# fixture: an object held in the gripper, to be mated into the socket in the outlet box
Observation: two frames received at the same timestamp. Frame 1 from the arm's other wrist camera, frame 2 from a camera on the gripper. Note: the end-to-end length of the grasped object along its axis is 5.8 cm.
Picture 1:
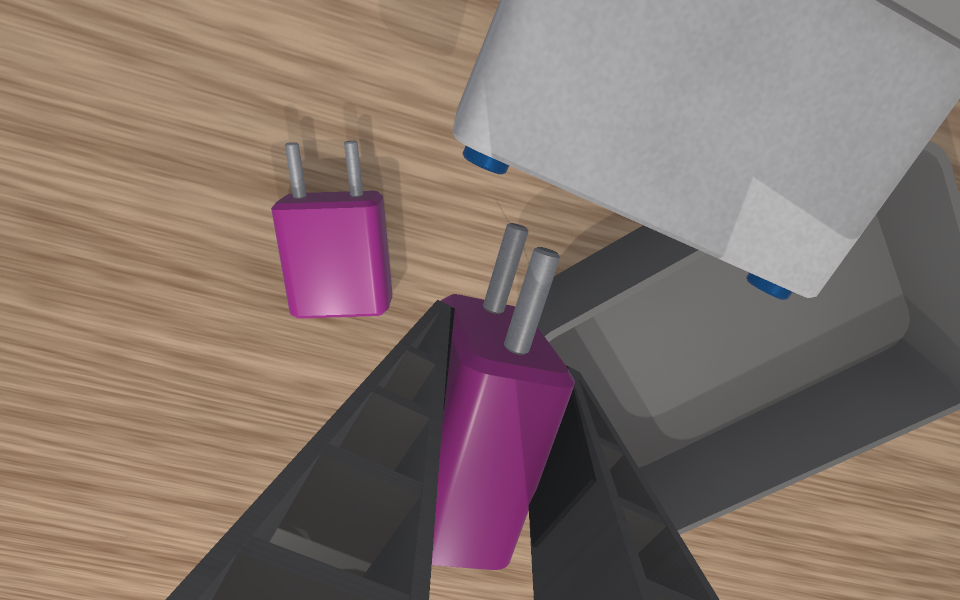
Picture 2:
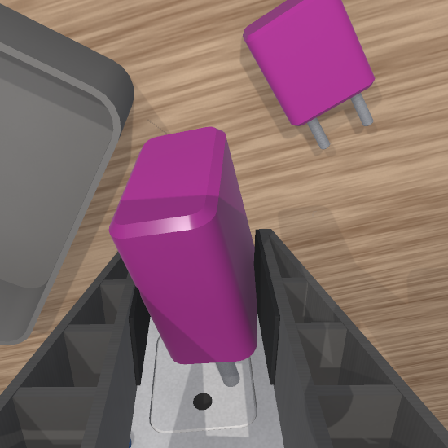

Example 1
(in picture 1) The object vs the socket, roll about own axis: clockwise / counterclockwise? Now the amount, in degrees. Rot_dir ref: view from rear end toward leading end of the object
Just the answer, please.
7 degrees clockwise
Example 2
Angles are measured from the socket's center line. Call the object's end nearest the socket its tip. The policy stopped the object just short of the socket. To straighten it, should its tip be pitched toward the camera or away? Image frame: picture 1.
Its tip should be pitched toward the camera.
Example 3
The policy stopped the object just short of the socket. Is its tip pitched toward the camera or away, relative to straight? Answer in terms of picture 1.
Its tip is pitched away from the camera.
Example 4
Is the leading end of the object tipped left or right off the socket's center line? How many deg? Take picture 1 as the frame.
9 degrees left
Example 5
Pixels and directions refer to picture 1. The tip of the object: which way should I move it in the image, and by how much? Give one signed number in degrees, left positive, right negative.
-9°
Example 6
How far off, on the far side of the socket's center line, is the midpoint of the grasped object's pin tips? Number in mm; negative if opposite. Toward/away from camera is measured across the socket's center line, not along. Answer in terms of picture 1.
-5
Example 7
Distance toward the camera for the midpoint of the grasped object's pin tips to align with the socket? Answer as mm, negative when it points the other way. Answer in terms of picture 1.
-5
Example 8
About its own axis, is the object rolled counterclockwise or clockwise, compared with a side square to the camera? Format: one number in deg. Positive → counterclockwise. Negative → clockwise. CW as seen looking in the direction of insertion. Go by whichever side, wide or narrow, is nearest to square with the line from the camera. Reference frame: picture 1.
-19
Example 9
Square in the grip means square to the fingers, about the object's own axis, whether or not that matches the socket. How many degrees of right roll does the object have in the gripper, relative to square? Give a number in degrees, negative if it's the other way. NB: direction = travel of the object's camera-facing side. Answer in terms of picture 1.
6
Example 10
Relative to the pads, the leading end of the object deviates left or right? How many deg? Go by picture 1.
14 degrees left
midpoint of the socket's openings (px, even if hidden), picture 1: (611, 193)
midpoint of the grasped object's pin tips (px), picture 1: (531, 236)
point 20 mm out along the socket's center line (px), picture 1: (559, 291)
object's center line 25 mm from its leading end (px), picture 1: (492, 364)
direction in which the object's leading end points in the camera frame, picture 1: [0.27, -0.92, -0.29]
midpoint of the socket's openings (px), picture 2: (202, 372)
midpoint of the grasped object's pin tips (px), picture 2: (233, 348)
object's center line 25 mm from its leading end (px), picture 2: (211, 285)
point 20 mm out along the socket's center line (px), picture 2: (193, 322)
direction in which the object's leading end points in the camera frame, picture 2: [0.27, 0.78, 0.57]
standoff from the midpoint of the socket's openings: 12 mm
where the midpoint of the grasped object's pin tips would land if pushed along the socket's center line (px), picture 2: (237, 377)
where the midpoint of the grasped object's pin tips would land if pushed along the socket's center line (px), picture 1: (562, 172)
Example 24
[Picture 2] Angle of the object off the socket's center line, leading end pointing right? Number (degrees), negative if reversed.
8
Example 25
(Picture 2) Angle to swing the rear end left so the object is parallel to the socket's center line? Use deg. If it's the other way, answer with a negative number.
-8
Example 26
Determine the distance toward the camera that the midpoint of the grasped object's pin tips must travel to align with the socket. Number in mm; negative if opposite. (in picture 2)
-3
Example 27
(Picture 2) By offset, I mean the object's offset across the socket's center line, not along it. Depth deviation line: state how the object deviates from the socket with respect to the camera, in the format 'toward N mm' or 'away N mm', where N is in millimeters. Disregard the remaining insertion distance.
toward 3 mm
